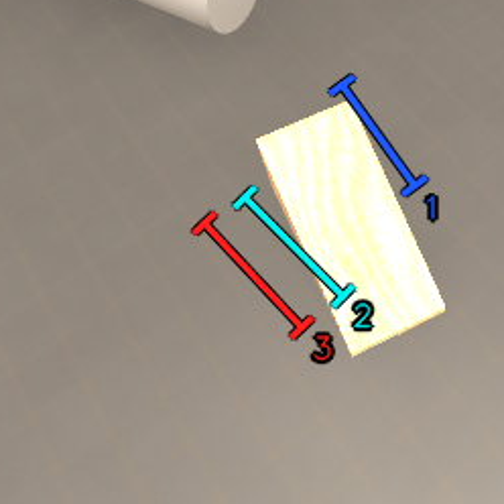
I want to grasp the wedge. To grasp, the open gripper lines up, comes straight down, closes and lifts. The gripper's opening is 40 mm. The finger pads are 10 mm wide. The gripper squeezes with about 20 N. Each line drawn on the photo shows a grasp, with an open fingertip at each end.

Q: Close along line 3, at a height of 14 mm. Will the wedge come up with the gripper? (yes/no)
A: no
